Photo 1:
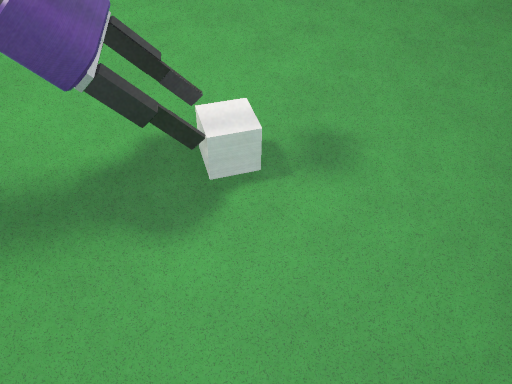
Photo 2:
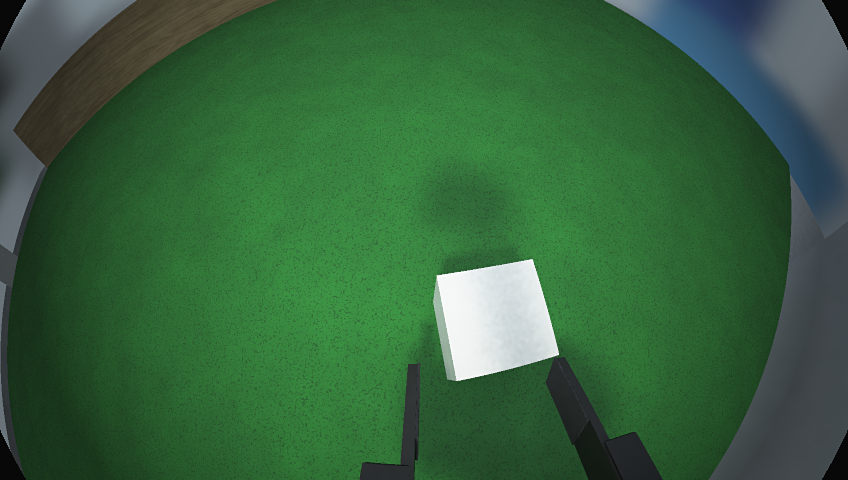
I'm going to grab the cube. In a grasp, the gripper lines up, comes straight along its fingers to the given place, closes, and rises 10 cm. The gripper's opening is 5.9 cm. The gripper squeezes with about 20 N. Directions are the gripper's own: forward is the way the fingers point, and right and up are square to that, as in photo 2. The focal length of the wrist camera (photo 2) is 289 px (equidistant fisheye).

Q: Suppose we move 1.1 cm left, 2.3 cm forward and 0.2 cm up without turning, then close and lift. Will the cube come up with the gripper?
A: No.

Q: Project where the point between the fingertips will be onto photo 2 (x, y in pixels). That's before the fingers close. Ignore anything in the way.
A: (457, 340)

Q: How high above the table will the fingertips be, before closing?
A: 2.8 cm
